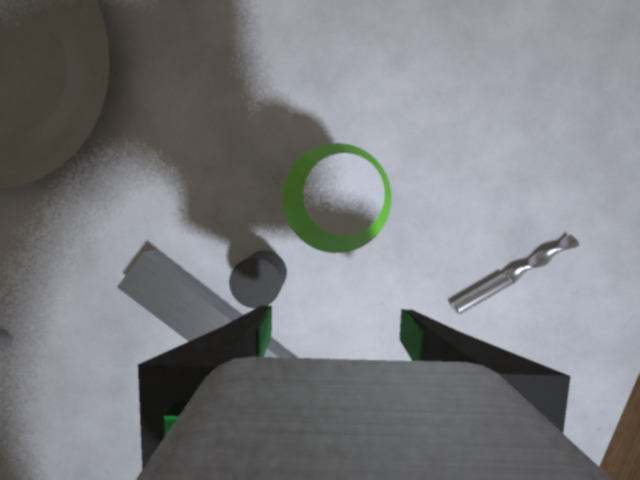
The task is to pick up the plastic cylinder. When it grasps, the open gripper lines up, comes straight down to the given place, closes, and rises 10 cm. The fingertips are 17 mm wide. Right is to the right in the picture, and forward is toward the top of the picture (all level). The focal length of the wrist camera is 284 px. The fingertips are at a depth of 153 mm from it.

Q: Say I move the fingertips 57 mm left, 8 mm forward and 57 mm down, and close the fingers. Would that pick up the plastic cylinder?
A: Yes.

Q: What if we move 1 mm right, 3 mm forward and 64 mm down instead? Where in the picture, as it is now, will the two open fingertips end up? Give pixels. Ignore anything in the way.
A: [287, 284] and [378, 286]
